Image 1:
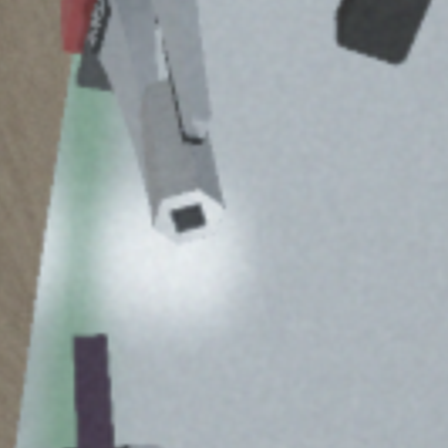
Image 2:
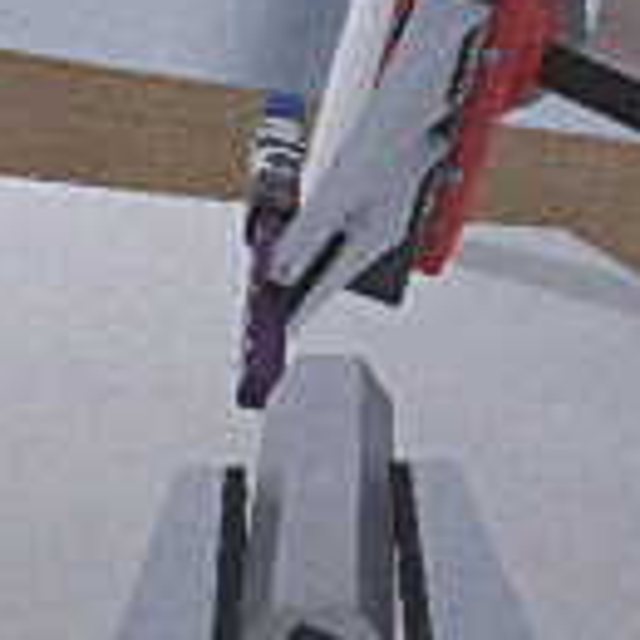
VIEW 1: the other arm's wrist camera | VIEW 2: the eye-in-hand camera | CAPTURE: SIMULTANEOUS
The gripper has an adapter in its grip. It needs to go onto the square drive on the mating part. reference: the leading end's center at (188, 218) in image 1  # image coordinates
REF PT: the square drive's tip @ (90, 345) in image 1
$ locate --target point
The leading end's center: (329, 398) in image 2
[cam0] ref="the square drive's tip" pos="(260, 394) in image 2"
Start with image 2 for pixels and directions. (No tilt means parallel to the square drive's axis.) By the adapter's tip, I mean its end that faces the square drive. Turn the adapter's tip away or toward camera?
toward
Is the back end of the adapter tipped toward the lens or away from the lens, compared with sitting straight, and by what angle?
Toward the lens, 1.8°
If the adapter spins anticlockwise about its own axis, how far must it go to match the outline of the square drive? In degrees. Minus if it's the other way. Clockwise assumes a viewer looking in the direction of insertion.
16.6
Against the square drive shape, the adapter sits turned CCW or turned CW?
CW
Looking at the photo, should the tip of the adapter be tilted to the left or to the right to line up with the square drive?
To the left.
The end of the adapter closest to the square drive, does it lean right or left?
It leans right.
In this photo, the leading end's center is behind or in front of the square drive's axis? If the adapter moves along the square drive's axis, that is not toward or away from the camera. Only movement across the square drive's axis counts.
in front
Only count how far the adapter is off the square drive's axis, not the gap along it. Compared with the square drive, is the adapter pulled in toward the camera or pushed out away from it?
Pulled in
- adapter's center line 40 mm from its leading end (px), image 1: (170, 111)
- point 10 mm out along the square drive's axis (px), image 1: (88, 304)
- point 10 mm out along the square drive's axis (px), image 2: (257, 434)
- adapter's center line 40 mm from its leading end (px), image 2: (315, 624)
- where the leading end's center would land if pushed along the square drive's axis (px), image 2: (327, 287)
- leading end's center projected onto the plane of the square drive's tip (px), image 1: (206, 319)
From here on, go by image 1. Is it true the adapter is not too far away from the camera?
Yes
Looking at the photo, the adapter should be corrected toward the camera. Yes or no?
No
